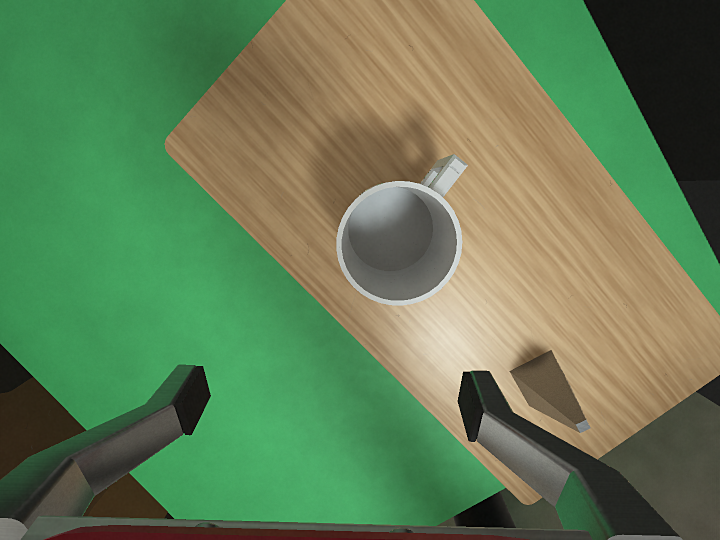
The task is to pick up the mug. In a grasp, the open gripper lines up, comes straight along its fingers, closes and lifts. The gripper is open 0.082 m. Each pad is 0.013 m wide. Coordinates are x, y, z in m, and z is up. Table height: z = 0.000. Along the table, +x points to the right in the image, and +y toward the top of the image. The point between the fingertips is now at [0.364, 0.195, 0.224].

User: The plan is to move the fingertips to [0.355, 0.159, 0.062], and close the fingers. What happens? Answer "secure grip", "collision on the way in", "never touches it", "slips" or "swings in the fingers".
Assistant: never touches it
